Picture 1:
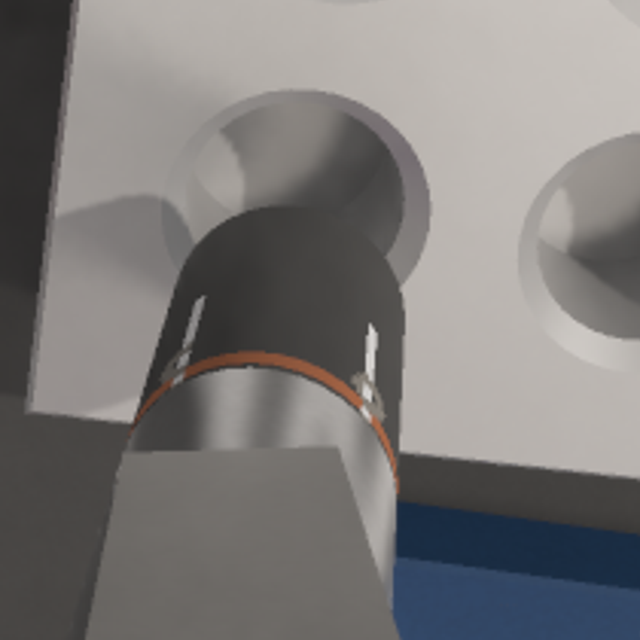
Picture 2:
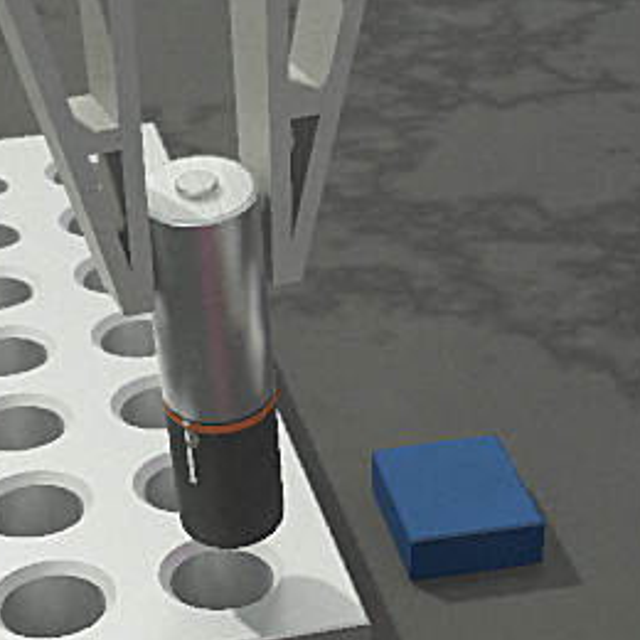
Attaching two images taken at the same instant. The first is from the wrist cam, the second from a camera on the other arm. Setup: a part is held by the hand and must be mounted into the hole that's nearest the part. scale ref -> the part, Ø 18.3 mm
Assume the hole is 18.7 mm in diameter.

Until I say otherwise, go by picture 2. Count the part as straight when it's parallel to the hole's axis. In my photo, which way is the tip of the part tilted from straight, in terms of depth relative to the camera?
Away from the camera

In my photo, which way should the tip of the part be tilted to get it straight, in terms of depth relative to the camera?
Toward the camera

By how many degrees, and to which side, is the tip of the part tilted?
2° to the right

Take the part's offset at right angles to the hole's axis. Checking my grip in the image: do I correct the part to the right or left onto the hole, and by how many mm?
Left, 3 mm

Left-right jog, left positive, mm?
3 mm

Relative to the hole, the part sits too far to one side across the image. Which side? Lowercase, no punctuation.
right
